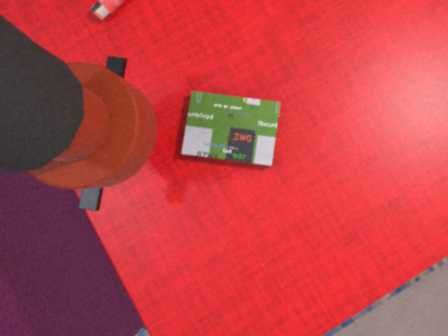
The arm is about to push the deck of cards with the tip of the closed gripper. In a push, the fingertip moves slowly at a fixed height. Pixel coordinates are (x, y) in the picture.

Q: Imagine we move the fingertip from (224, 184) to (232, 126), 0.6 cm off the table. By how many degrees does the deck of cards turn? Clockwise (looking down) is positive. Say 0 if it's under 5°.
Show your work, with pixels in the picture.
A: In the picture, it goes mostly up.
The center of mass is at (232, 128).
The push's line passes through the center of mass.
Pushing up, through the center of mass, slides it with almost no turn.
Answer: 0
